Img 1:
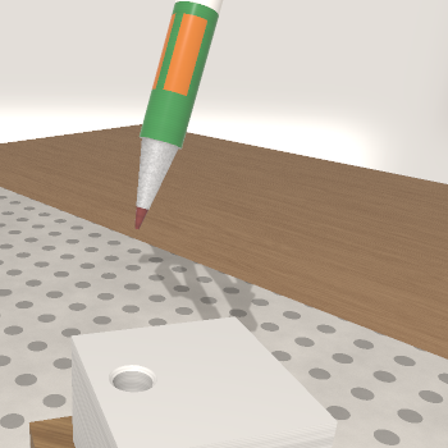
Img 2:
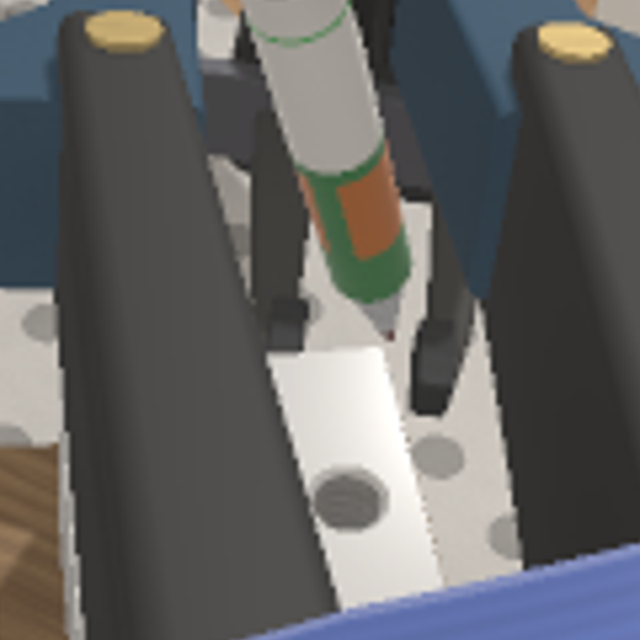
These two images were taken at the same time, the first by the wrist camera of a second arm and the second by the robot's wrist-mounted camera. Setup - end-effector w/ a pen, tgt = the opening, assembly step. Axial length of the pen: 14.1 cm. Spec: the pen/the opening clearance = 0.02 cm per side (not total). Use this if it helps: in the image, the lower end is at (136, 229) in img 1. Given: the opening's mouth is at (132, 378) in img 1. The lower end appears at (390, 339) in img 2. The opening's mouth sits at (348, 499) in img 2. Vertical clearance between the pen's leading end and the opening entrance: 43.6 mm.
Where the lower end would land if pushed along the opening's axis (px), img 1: (131, 374)

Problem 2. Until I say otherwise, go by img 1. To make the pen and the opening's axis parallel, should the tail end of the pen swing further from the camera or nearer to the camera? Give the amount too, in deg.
Nearer, 16 degrees

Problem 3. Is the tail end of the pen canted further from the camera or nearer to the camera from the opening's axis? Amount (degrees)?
Further, 16 degrees
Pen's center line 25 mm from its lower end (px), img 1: (163, 130)
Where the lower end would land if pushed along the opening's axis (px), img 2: (349, 508)
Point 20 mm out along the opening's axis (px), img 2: (365, 427)

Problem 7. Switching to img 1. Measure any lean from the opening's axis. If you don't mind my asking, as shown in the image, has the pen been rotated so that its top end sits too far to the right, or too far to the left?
Its top end sits 13° too far to the right.

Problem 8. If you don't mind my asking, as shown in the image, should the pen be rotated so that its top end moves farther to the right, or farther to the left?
Its top end should move 13° farther to the left.

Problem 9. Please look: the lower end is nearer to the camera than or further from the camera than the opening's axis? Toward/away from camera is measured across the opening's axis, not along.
Further
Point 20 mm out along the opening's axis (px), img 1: (135, 315)
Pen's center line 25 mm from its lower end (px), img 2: (367, 254)

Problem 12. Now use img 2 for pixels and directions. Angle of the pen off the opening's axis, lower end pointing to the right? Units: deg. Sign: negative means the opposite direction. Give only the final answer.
12
